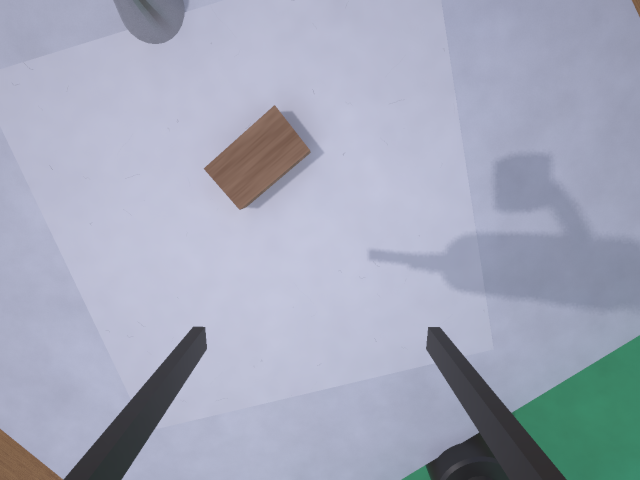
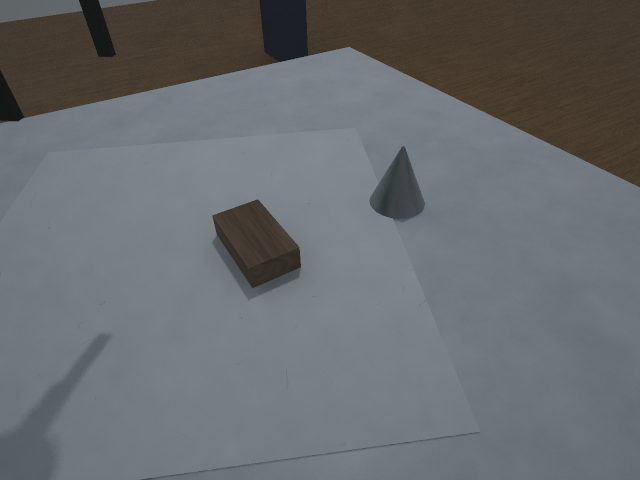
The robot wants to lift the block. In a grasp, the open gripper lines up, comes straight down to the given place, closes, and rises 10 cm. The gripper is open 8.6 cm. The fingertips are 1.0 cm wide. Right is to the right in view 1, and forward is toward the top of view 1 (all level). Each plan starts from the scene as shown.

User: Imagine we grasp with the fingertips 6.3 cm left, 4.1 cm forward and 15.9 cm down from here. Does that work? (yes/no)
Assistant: no

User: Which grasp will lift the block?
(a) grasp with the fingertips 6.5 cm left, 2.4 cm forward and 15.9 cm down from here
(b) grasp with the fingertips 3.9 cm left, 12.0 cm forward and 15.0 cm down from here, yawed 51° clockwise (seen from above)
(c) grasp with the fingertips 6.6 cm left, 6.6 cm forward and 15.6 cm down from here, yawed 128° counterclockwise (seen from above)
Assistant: (c)

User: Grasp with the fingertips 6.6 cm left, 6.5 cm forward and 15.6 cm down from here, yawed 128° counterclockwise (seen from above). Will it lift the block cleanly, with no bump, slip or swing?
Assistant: Yes

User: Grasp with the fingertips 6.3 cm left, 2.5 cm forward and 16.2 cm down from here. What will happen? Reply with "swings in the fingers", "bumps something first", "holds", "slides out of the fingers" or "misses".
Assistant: misses

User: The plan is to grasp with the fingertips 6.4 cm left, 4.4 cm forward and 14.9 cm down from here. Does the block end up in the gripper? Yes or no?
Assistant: No

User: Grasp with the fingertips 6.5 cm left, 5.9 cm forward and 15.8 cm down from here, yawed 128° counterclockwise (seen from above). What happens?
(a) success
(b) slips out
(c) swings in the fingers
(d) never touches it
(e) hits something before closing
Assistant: a

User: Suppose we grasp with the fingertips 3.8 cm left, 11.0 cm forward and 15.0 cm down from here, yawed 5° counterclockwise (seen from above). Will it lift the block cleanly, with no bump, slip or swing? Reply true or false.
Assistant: false

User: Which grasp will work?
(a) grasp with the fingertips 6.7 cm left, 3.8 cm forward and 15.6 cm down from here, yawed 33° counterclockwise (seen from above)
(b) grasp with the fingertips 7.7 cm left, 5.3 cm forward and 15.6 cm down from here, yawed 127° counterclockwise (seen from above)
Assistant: (b)

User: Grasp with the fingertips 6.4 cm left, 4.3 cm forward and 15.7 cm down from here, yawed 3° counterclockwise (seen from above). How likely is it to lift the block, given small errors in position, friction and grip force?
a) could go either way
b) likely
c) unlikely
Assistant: c
